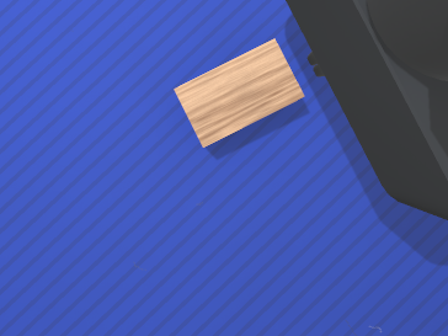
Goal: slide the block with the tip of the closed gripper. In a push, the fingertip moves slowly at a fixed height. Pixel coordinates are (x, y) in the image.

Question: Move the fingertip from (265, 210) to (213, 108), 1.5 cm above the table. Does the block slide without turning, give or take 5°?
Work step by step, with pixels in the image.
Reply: In the image, it goes mostly up.
The center of mass is at (236, 94).
The push's line passes left of the center of mass.
Pushing up, left of the center of mass, turns it clockwise.
Answer: No.
